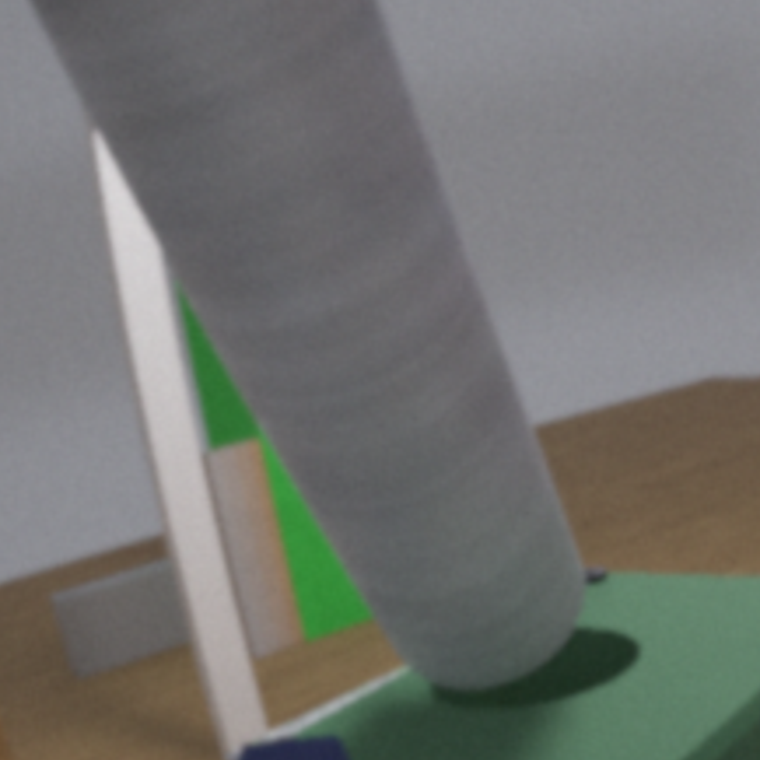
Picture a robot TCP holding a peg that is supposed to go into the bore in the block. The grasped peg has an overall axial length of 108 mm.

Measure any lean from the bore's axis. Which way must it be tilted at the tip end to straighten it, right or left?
left

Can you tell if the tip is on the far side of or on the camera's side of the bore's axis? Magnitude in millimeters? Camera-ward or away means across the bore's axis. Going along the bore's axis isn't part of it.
5.9 mm to the far side

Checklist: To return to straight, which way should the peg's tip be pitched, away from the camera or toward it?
The tip should be pitched 34.9° toward the camera.
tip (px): [485, 600]
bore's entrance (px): [534, 665]
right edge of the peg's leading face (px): [583, 570]
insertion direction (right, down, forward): [0.16, 0.96, 0.22]
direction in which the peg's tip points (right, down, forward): [0.21, 0.64, 0.74]
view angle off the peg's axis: 40.1°
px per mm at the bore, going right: 8.2
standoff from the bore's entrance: 7.6 mm
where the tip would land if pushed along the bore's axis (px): [496, 656]
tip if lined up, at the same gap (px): [523, 606]
